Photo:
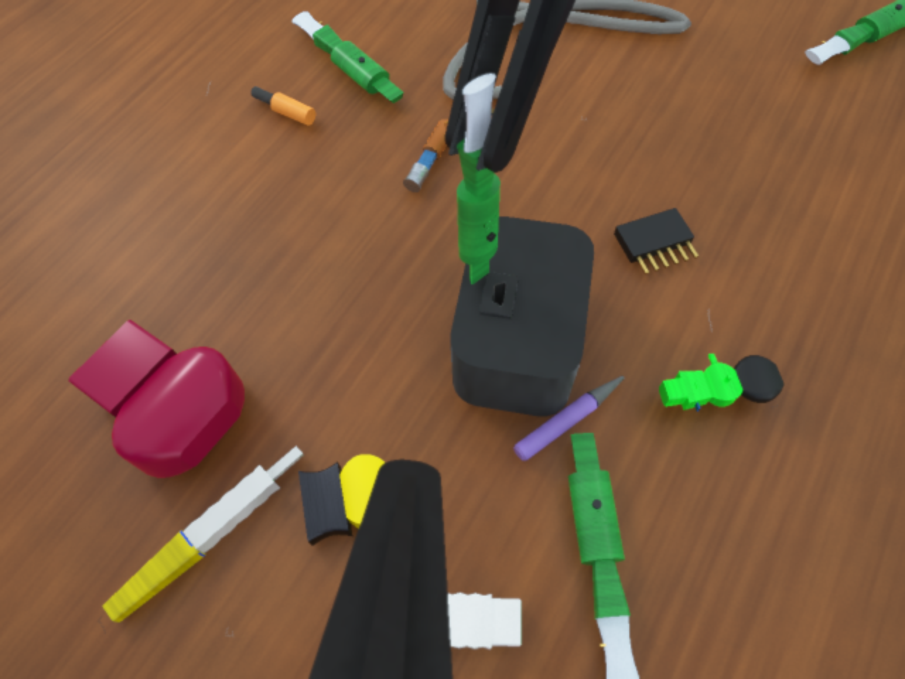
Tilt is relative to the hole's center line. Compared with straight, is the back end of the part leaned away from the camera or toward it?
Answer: Away from the camera
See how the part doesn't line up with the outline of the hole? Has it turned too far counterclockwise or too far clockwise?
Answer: clockwise
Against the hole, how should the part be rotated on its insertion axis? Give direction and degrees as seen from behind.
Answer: Anticlockwise 38°
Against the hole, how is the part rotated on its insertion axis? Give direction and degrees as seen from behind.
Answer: Clockwise 38°
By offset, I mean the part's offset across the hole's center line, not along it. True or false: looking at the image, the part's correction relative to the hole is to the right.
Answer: True
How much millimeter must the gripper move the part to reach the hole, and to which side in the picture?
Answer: 8.5 mm to the right
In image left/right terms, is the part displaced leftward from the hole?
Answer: Yes
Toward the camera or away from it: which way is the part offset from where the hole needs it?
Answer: Away
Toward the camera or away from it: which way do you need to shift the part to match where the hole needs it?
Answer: Toward
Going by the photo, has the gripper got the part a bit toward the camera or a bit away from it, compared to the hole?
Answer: A bit away from the camera, 7.0 mm.
